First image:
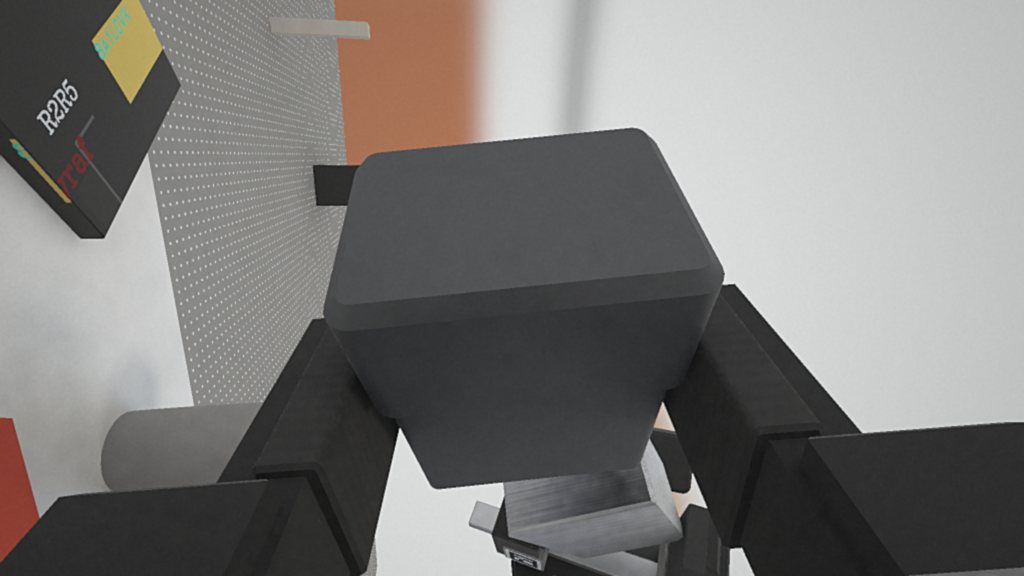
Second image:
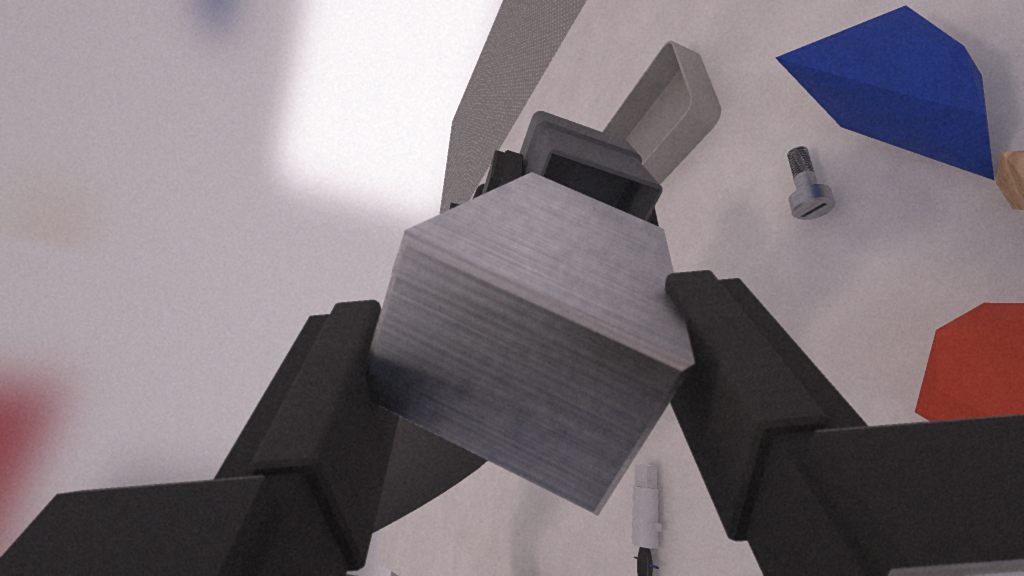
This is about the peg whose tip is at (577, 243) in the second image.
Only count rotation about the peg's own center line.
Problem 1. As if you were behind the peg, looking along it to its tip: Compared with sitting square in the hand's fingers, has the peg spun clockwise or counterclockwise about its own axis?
Clockwise
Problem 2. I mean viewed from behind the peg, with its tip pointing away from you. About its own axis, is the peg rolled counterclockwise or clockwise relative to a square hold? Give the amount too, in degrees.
Clockwise, 26 degrees
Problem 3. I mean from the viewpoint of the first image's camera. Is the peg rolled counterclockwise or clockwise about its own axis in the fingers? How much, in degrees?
Counterclockwise, 26 degrees
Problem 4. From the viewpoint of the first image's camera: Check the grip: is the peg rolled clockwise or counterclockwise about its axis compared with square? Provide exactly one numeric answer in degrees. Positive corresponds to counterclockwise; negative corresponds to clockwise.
26
